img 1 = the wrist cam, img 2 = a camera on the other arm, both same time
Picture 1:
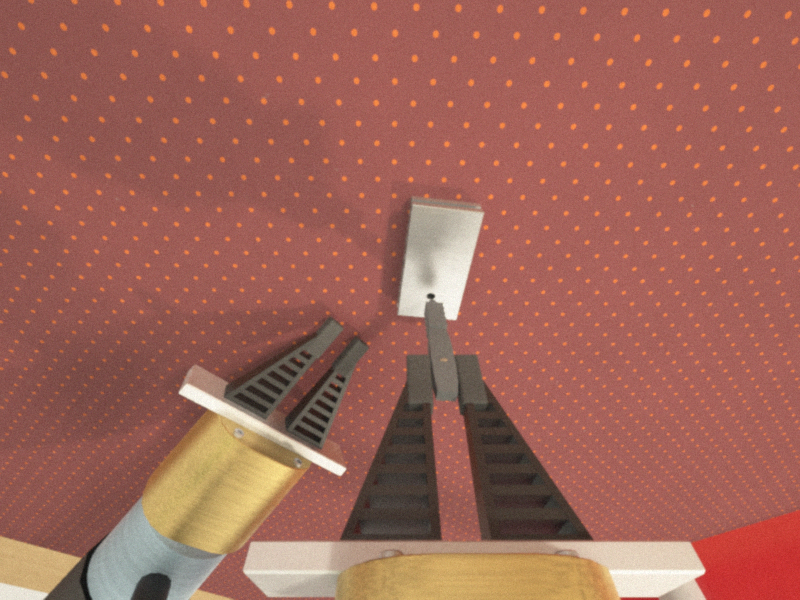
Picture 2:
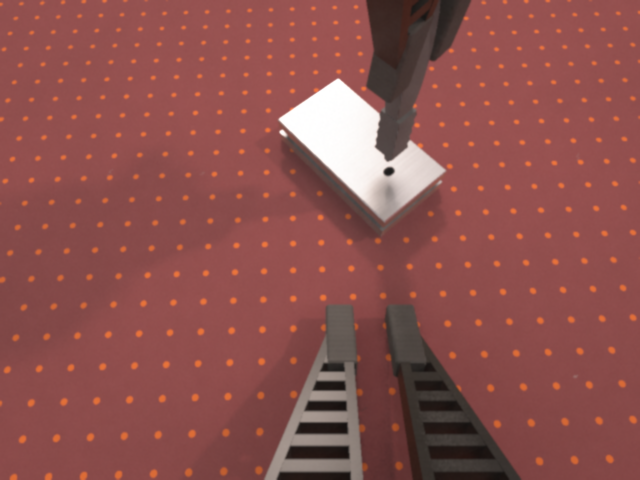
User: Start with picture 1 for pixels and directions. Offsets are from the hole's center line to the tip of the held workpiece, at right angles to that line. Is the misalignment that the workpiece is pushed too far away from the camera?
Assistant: No
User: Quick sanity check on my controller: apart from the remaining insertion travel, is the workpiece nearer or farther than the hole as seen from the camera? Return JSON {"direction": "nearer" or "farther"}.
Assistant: {"direction": "nearer"}
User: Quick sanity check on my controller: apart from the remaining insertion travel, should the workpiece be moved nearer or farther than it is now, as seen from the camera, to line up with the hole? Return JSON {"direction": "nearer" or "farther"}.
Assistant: {"direction": "farther"}
